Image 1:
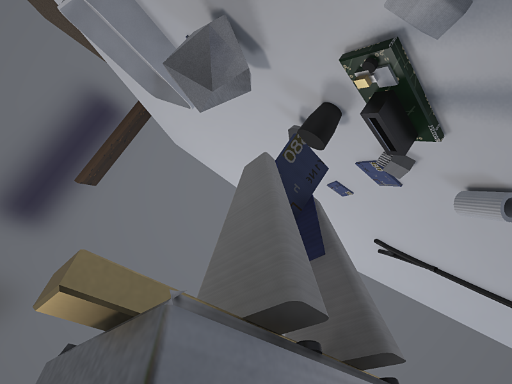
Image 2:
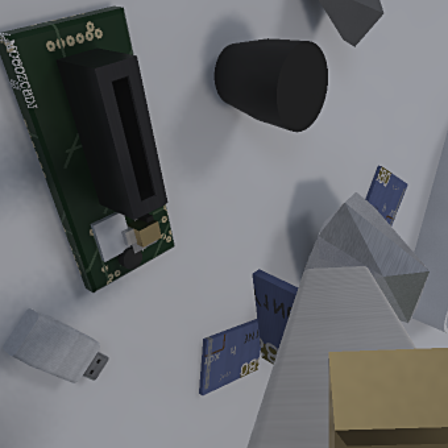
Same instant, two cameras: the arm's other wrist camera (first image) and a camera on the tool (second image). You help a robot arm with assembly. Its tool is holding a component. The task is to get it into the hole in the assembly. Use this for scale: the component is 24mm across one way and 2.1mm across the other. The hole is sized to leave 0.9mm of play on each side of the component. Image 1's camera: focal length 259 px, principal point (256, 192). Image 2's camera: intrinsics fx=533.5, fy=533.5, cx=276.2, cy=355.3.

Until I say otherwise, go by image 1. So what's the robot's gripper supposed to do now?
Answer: Shift the component 22.6 mm right and 21.3 mm away from the camera. Then guide it straight in.
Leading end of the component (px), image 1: (312, 151)
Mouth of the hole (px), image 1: (383, 135)
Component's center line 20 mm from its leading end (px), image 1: (286, 189)
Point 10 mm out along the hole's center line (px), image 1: (372, 151)
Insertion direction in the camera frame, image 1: [0.57, -0.81, 0.11]
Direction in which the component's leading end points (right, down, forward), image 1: [0.56, -0.82, 0.13]
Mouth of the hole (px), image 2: (135, 143)
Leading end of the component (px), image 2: (259, 315)
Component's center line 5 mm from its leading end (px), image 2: (276, 324)
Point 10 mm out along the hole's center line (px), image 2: (165, 153)
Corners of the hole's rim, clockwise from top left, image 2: (112, 82), (128, 77), (154, 195), (142, 201)
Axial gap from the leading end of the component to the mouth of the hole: 34.3 mm
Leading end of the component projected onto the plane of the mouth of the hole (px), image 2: (161, 266)
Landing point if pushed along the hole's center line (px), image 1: (355, 89)

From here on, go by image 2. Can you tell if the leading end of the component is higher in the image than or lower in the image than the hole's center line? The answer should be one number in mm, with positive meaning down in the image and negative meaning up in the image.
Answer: +23.9

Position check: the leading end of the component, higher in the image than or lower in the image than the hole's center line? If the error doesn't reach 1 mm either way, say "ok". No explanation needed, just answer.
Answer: Lower
